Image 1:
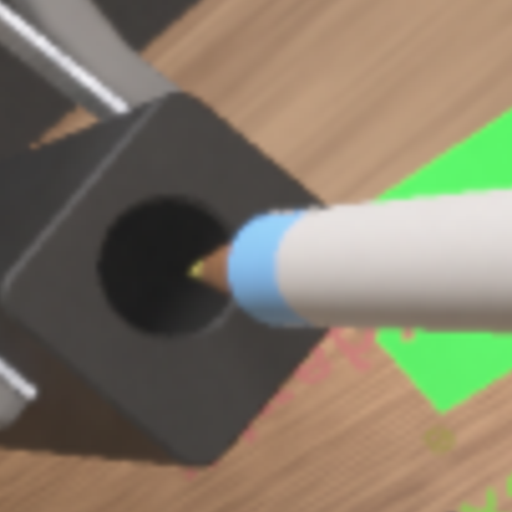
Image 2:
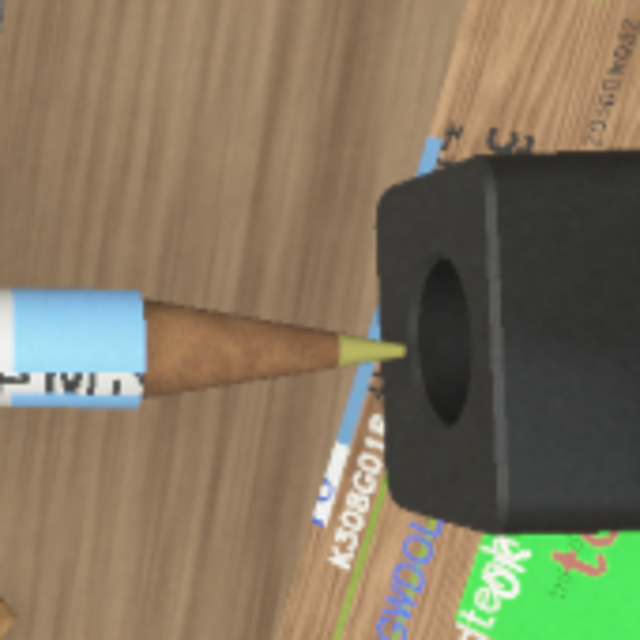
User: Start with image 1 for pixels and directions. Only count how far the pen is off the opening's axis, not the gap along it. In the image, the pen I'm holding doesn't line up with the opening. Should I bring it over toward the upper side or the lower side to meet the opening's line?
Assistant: upper

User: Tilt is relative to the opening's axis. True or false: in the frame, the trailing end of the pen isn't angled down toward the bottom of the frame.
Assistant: False

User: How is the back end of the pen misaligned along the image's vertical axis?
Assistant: Tilted down

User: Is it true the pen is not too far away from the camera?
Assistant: No

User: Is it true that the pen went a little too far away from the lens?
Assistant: Yes
